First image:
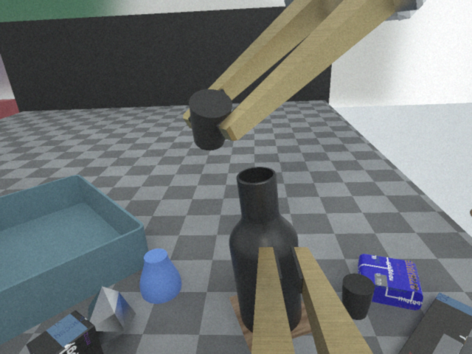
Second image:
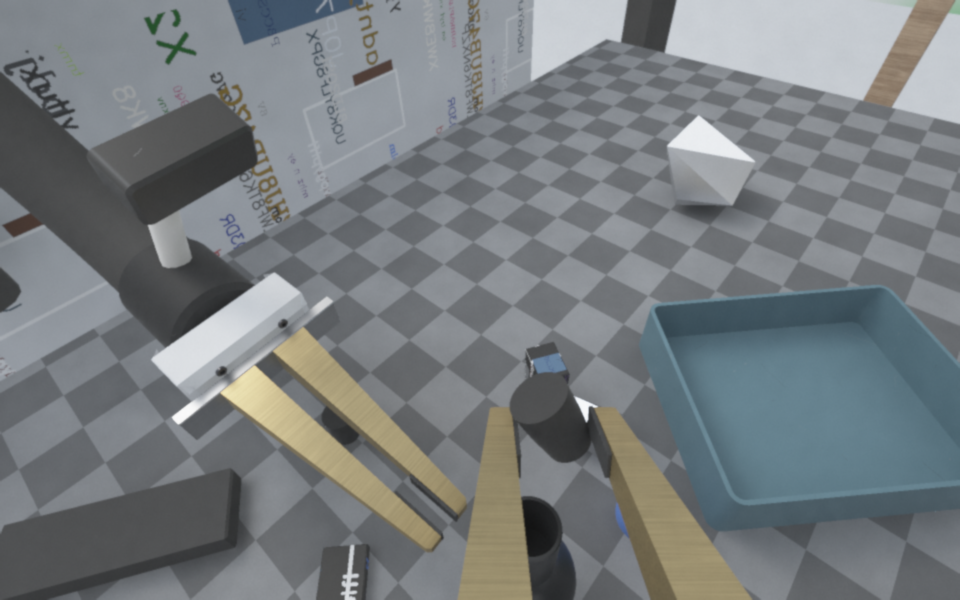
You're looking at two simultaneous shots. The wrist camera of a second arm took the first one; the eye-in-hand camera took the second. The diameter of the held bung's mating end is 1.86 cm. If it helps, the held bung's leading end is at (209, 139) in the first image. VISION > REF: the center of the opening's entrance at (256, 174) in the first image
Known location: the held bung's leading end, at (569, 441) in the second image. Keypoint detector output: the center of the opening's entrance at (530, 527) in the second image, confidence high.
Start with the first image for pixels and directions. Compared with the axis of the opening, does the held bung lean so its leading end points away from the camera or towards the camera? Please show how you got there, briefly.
If it were straight, the held bung would be seen about 72° from end-on
It's seen about 44° from end-on
Its rear end leans 72 - 44 = 28° towards the camera, so its leading end points away from the camera
Answer: Away
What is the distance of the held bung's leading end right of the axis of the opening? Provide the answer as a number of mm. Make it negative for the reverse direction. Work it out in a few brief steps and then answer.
Leading end at (209, 139), opening at (256, 174)
Gap along the axis ≈ 23.8 mm
Pushed straight in, it lands at (216, 180)
Its miss has a component of 40.1 px left
Scale that way ≈ 1.83 px/mm
Offset = 40.1 / 1.83 = 21.9 mm
Answer: -21.9
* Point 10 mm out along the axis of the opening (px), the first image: (254, 157)
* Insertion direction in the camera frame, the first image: [0.12, 0.89, 0.43]
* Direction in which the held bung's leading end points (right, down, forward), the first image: [-0.10, 0.60, 0.79]
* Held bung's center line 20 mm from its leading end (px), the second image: (543, 404)
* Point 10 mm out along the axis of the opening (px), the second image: (531, 513)
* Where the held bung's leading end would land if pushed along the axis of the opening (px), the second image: (561, 476)
